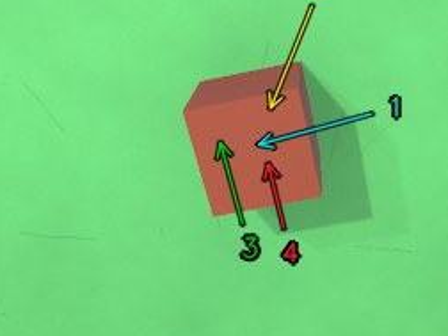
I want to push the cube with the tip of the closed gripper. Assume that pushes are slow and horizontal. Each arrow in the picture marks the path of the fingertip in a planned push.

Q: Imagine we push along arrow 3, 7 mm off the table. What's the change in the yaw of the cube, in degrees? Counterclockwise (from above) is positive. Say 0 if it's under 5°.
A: -29
